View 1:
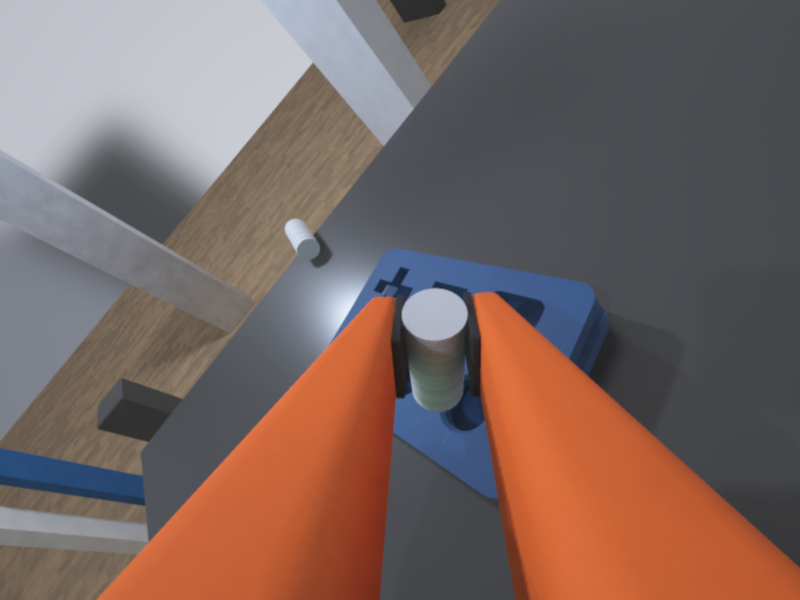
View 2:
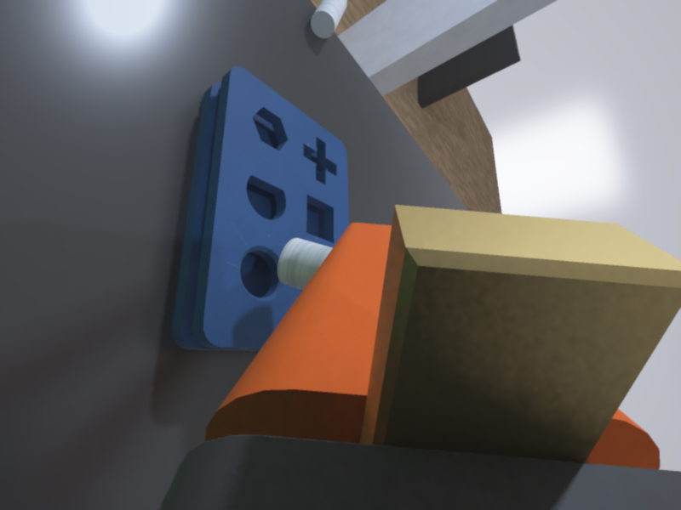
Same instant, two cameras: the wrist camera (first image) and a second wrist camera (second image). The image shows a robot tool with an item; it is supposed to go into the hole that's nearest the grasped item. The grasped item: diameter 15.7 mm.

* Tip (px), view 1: (437, 387)
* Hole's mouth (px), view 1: (465, 403)
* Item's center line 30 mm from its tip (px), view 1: (435, 331)
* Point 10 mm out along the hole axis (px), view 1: (449, 393)
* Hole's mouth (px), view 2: (263, 273)
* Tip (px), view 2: (291, 260)
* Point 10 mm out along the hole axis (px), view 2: (282, 268)
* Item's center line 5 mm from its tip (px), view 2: (304, 264)
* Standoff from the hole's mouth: 0.0149 m
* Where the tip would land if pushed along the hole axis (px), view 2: (262, 268)
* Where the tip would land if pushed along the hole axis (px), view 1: (461, 402)
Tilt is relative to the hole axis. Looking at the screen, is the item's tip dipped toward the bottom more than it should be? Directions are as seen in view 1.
Yes
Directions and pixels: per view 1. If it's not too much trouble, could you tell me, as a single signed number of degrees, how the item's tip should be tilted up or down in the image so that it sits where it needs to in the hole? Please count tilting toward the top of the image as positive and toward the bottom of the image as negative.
+22.6°
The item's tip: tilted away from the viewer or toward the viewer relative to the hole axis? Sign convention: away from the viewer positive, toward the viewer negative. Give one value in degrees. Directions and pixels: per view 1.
21.4
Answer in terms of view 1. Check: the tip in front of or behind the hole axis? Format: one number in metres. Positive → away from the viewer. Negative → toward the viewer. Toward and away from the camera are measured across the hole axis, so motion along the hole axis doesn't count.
0.0014
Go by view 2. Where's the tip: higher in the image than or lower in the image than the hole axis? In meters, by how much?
Higher, 0.0015 m
